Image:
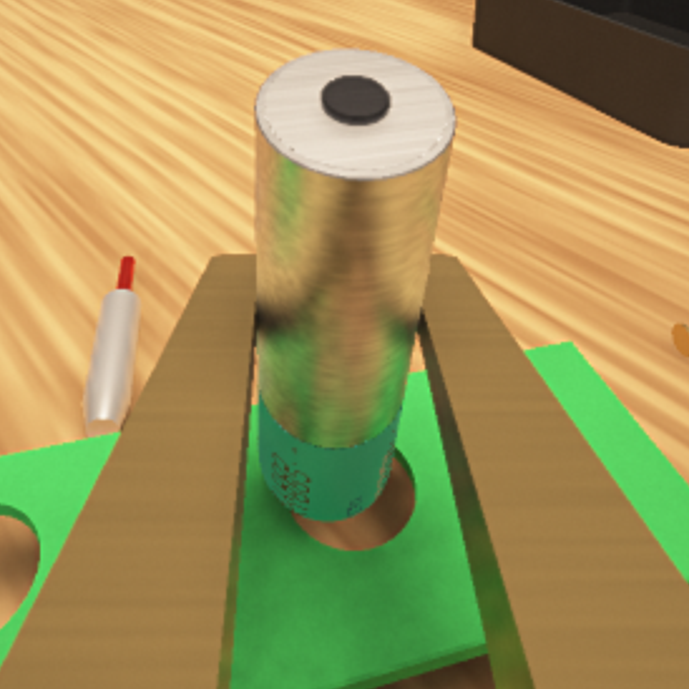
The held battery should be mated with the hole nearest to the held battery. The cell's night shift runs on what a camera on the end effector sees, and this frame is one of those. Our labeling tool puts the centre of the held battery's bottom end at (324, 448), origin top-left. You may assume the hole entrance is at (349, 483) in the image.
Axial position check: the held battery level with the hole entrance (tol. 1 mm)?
No

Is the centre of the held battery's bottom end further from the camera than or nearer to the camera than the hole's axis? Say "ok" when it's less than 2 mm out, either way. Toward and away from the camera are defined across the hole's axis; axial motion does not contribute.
ok

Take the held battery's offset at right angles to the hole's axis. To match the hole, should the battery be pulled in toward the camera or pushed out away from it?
Pushed out

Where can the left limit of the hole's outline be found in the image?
(284, 478)

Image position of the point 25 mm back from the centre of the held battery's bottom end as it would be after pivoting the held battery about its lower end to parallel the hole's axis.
(327, 319)

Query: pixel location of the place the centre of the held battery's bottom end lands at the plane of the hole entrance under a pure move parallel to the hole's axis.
(323, 490)

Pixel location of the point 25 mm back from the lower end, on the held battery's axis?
(332, 355)

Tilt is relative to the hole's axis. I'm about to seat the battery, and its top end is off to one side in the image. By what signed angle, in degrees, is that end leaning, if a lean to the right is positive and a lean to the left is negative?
2°

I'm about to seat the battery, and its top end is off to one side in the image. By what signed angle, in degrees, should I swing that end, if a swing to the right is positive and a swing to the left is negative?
-2°

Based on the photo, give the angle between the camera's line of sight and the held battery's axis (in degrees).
26

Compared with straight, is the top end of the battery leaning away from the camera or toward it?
Toward

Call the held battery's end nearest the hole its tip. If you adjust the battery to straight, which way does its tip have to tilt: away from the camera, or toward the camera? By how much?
Toward the camera, 14 degrees
